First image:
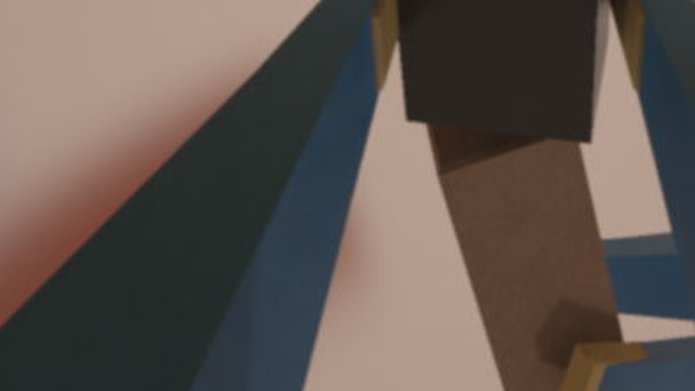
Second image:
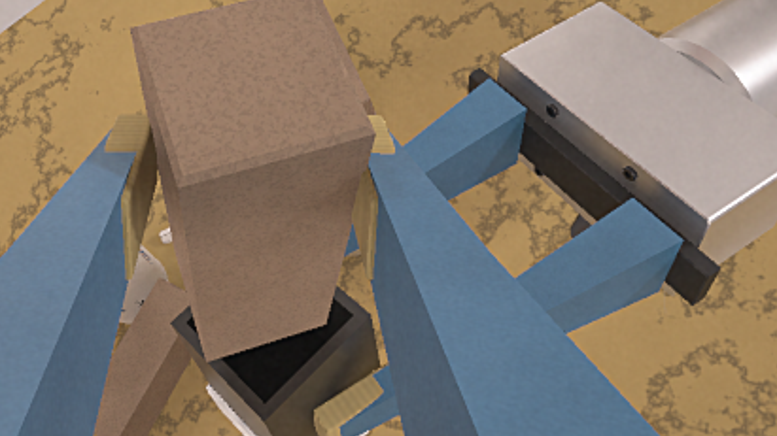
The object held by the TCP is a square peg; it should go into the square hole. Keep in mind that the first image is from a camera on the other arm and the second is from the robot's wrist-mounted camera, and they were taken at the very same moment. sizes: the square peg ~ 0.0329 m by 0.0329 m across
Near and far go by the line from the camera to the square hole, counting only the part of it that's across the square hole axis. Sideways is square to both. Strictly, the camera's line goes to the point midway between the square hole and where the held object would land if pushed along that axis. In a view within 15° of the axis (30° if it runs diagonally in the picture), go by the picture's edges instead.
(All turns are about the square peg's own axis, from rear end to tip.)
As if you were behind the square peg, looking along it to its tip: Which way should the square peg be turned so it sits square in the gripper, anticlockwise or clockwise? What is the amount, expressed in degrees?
18° clockwise

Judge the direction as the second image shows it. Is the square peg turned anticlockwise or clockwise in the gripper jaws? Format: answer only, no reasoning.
Anticlockwise

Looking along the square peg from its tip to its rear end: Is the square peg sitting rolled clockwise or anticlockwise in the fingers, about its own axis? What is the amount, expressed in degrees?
18° clockwise
